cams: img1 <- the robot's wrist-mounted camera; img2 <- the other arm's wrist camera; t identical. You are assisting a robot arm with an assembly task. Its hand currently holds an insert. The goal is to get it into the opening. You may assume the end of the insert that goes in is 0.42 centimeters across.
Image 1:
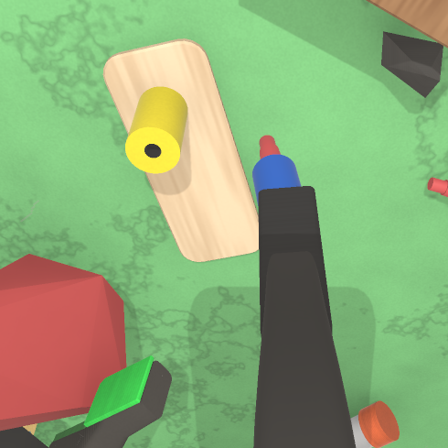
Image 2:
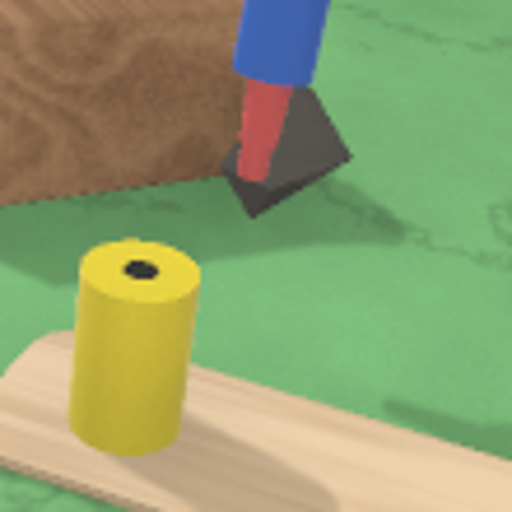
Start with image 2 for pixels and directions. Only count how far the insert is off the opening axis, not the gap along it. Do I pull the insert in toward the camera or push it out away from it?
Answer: Pull it in toward the camera, 28 mm.
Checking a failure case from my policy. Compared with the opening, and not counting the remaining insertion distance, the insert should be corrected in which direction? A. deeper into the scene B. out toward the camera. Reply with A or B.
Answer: B
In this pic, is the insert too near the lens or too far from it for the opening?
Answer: Too far
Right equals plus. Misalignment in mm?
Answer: 12 mm
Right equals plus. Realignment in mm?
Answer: -12 mm
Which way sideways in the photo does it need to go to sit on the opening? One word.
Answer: left
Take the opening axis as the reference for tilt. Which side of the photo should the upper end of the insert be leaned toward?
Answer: The left.
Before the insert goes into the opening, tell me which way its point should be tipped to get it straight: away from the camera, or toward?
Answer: Away
